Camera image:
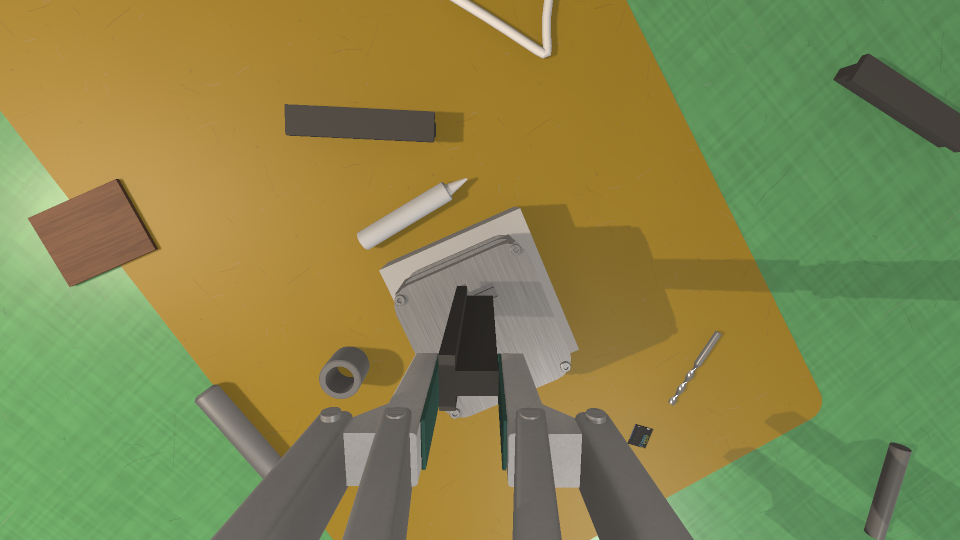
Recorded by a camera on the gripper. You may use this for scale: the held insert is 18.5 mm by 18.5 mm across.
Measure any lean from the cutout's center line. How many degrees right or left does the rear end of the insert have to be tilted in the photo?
2° right.
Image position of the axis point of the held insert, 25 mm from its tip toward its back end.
(473, 317)
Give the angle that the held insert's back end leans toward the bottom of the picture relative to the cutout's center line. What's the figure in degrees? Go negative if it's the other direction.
+1
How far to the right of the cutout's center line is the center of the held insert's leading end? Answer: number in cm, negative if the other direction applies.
-0.3
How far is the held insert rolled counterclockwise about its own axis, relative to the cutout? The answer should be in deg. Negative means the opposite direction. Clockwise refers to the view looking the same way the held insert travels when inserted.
-24
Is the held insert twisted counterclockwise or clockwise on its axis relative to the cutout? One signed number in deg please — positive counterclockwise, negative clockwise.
-24
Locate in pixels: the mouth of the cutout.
(479, 296)
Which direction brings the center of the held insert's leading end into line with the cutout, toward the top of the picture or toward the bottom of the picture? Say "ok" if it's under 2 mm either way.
ok
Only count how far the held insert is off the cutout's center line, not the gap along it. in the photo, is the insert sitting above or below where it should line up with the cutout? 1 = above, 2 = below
2
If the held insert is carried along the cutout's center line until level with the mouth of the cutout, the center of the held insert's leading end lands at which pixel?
(474, 298)
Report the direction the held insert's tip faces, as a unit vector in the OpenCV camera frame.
[0.01, -0.19, 0.98]
